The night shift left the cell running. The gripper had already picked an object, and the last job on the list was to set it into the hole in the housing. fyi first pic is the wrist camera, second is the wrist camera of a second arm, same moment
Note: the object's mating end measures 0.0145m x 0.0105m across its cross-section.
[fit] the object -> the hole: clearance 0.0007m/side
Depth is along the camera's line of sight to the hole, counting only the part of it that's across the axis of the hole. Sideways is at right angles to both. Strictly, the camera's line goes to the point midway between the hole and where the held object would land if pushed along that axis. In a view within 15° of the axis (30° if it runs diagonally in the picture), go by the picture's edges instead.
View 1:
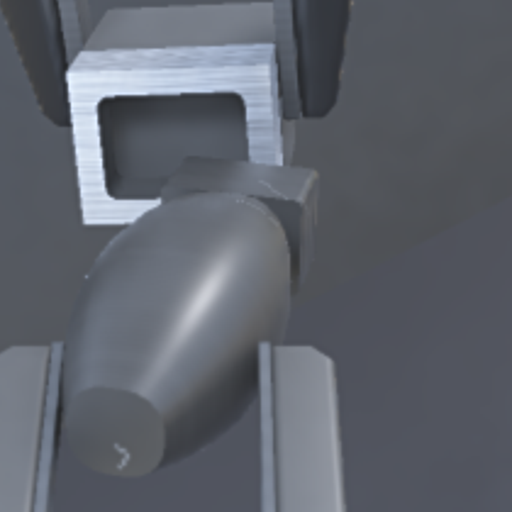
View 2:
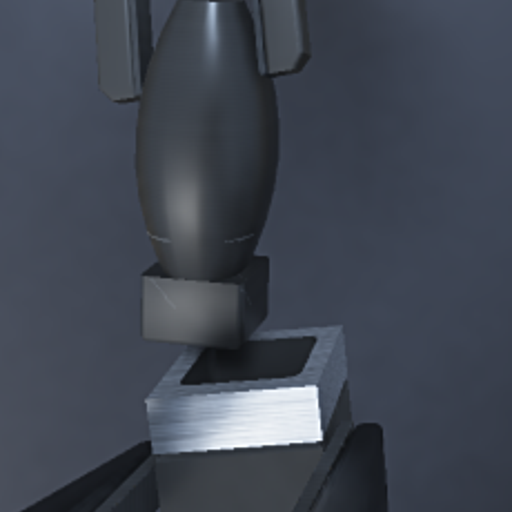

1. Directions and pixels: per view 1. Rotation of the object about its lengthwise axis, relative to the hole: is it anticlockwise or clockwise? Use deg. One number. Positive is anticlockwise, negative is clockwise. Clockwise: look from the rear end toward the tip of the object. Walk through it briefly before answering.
Across its tip, its midline runs from [188, 198] to [314, 213]
Matched to the hole, that would run from [188, 204] to [314, 207]
So it's rolled about 5° clockwise
Answer: -5

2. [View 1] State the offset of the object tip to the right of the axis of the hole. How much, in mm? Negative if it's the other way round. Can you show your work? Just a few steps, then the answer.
Tip at [250, 206], hole at [174, 146]
Gap along the axis ≈ 2.2 mm
Pushed straight in, it lands at [252, 198]
Its miss has a component of 90.3 px to the right
Scale that way ≈ 9.32 px/mm
Offset = 90.3 / 9.32 = 9.7 mm
Answer: +9.7

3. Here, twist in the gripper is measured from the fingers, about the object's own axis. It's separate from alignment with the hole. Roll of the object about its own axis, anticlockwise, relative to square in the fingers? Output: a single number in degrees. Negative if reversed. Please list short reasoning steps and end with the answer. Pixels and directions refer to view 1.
Across its tip, its midline runs from [188, 198] to [314, 213]
Square in the fingers, that would run from [188, 199] to [314, 212]
So it's rolled about 1° clockwise
Answer: -1

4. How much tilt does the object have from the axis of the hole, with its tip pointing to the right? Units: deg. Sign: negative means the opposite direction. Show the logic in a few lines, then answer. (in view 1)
Tip at [250, 206]
30 mm back along its center line: [174, 332]
If it were straight, that would be at [218, 337]
The difference has a component of 43.2 px to the left
At about 11.26 px/mm, that's 43.2 / 11.26 = 3.8 mm
Its rear end leans asin(3.8 / 30) = 7° that way, so its tip points to the right
Answer: +7

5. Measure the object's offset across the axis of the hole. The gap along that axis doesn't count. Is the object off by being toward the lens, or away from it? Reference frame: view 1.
Away from the lens, 2.9 mm.

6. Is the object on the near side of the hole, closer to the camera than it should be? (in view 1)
No
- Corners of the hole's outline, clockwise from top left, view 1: [94, 96], [244, 90], [252, 196], [106, 200]
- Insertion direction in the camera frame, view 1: [0.11, -0.35, 0.93]
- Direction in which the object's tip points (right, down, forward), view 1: [0.24, -0.34, 0.91]
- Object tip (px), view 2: [206, 329]
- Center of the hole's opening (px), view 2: [251, 359]
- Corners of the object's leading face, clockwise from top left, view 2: [141, 340], [175, 309], [266, 318], [239, 349]
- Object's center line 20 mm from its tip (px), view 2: [208, 194]
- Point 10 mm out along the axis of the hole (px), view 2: [243, 289]
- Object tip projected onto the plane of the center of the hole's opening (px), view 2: [208, 343]

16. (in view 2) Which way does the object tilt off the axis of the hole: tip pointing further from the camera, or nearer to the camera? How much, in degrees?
Further, 3°

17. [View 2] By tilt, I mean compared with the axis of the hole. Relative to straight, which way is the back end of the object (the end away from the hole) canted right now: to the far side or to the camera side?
Camera side

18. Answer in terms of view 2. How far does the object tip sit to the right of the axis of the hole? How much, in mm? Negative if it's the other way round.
-5.4

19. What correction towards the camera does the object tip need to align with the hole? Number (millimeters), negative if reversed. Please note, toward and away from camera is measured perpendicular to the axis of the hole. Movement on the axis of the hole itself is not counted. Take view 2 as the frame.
+8.6

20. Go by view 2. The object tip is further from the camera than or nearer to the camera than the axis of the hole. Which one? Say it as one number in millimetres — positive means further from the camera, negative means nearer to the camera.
+8.6
